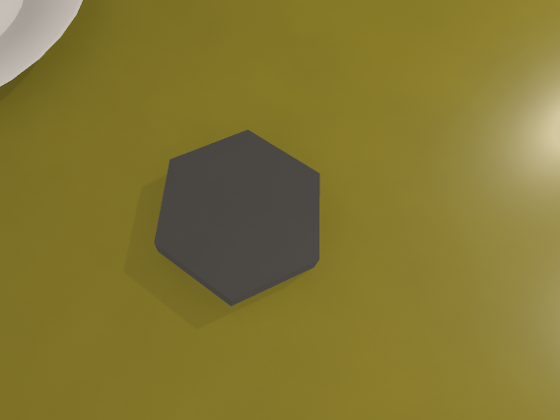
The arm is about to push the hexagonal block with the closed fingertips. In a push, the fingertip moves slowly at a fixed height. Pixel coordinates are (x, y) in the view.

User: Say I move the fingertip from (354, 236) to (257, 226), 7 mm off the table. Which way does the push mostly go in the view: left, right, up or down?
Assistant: left

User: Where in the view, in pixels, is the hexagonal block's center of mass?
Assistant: (240, 211)

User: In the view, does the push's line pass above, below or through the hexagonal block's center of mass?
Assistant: Below it

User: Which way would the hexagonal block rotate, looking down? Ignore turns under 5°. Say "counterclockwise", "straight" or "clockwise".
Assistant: clockwise
